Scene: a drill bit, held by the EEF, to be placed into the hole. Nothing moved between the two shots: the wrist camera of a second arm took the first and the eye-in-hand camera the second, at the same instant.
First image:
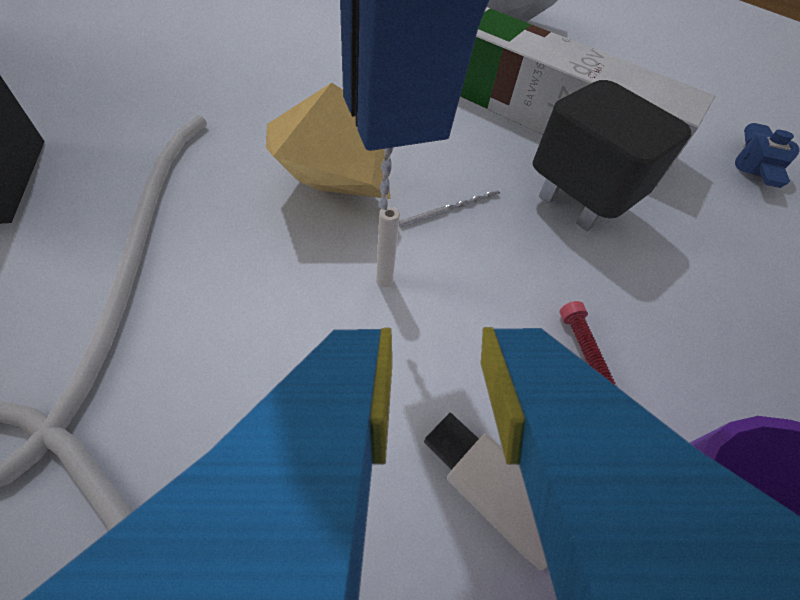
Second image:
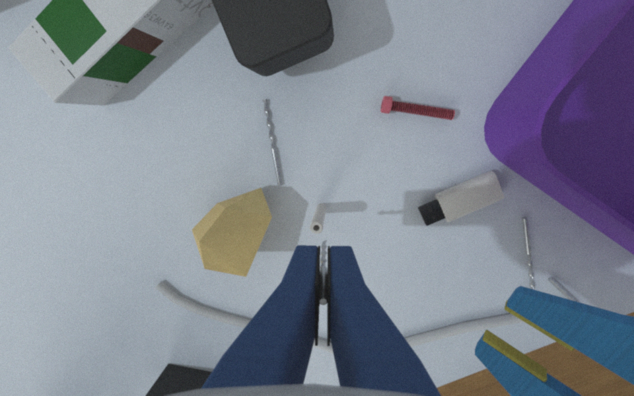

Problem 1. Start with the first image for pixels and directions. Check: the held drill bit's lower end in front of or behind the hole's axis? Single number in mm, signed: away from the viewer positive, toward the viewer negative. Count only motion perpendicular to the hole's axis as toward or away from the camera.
-5.9
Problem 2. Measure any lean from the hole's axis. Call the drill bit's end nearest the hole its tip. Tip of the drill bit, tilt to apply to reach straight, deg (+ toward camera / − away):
2°
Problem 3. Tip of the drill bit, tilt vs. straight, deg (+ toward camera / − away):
-2°
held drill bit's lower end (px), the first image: [382, 207]
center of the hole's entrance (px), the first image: [389, 213]
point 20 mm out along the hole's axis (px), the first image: [393, 164]
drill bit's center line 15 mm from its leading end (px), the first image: [385, 170]
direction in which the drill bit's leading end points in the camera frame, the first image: [-0.10, 0.53, 0.84]
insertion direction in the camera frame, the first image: [-0.08, 0.57, 0.82]
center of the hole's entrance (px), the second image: [316, 228]
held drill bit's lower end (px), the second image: [324, 241]
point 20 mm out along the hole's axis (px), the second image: [312, 242]
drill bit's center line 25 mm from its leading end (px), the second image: [323, 264]
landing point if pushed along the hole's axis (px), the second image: [325, 236]
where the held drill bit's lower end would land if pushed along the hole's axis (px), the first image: [381, 225]
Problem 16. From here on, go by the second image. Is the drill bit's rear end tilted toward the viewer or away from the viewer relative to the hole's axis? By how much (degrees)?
1° toward
